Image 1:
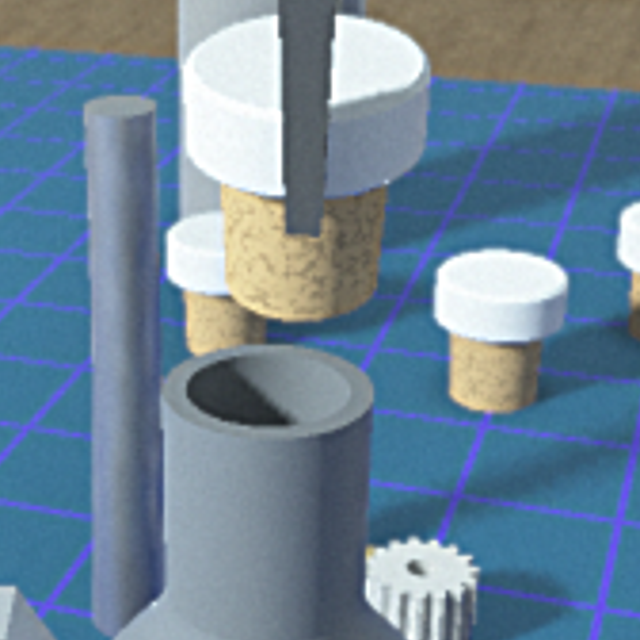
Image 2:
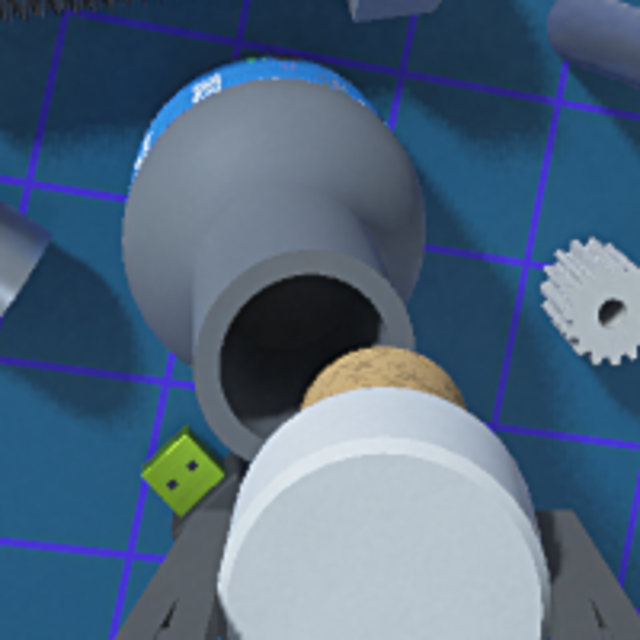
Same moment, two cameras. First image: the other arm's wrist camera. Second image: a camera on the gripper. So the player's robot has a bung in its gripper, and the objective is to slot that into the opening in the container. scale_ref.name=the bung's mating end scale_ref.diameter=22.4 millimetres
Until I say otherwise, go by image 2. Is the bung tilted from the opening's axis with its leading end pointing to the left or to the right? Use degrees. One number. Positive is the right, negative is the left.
9

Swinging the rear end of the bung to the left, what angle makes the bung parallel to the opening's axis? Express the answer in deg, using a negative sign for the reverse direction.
-9
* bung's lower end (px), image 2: [384, 433]

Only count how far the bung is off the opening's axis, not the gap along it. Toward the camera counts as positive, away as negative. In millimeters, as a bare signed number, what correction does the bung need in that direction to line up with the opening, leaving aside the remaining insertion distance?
5.9
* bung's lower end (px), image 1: [300, 278]
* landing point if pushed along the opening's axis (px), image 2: [367, 385]
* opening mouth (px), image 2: [305, 360]
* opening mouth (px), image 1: [267, 389]
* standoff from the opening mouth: 13.3 mm
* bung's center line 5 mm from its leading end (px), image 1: [301, 247]
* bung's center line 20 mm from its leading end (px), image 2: [384, 529]
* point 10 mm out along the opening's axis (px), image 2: [313, 394]

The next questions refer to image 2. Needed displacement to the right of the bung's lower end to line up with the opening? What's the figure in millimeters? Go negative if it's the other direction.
-7.0

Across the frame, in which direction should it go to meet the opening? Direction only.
left
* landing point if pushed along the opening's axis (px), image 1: [298, 364]
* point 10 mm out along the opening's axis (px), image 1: [268, 323]

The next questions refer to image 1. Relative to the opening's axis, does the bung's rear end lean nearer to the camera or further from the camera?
nearer
